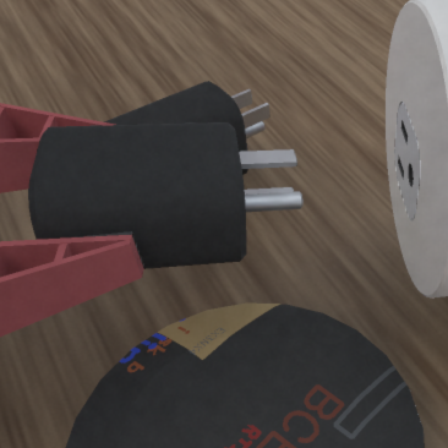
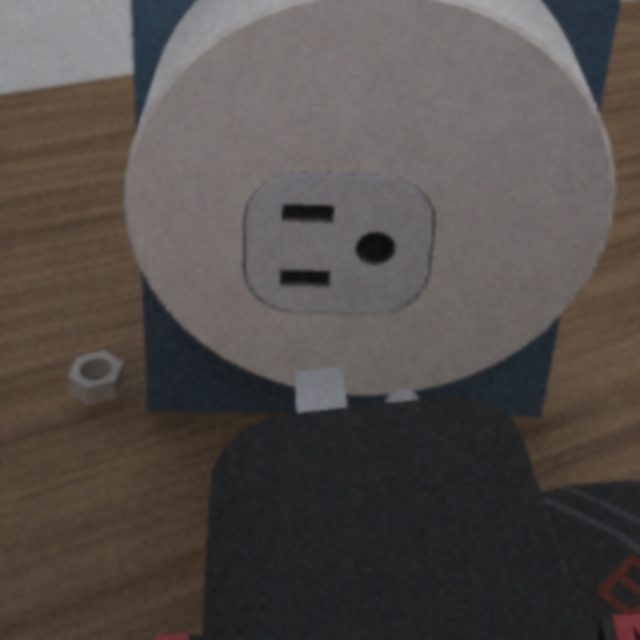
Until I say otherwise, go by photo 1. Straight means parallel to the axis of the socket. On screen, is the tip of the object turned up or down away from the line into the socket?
down

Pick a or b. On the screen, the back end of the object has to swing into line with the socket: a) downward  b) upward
a

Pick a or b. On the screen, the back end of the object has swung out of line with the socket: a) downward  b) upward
b

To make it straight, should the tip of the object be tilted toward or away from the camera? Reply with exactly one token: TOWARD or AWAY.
TOWARD

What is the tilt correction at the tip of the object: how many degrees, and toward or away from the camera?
7° toward the camera

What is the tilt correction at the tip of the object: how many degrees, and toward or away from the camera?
7° toward the camera

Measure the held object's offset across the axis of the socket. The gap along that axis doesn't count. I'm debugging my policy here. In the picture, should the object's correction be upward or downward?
Upward

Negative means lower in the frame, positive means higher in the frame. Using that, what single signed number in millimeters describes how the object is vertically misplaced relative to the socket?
-4.7 mm

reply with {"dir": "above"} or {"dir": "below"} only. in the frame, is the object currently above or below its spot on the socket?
{"dir": "below"}
